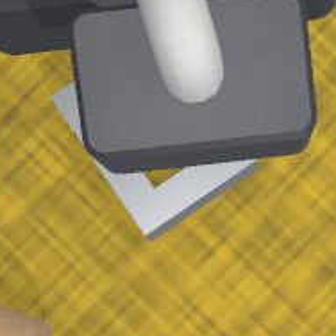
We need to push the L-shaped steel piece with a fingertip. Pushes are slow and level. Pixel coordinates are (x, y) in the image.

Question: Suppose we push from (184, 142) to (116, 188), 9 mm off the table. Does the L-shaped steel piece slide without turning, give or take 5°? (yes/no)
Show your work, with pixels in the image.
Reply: In the image, it goes mostly left.
The center of mass is at (149, 168).
The push's line passes through the center of mass.
Pushing left, through the center of mass, slides it with almost no turn.
Answer: yes
